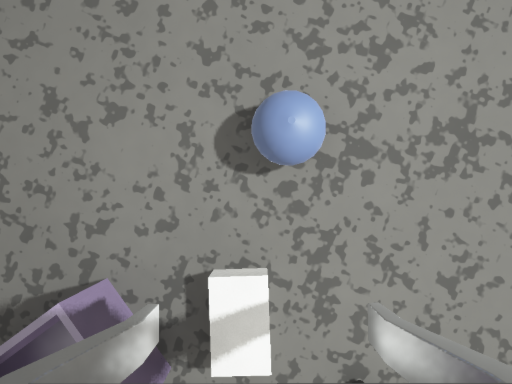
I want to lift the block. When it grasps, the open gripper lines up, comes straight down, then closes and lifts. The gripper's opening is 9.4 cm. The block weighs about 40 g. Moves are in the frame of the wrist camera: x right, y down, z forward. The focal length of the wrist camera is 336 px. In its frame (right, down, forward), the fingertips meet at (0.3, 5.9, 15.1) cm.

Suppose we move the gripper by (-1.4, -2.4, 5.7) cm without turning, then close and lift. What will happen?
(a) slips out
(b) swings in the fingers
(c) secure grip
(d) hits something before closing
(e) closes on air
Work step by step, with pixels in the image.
Open fingertips: (163, 249) and (314, 247)
Their height above the table: 1.1 cm
Way in: clear.
Between the pads: nothing. They close 0.6 cm to the side of it.
Answer: e

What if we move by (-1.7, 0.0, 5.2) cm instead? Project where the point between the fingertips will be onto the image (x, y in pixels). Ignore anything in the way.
(233, 289)

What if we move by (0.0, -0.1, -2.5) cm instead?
(264, 346)

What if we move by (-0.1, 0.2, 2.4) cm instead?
(260, 308)

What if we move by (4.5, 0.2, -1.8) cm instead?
(377, 344)

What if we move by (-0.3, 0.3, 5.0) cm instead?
(255, 295)

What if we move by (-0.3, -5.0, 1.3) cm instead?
(255, 208)

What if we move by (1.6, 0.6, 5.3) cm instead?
(287, 298)

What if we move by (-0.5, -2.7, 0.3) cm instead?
(251, 260)
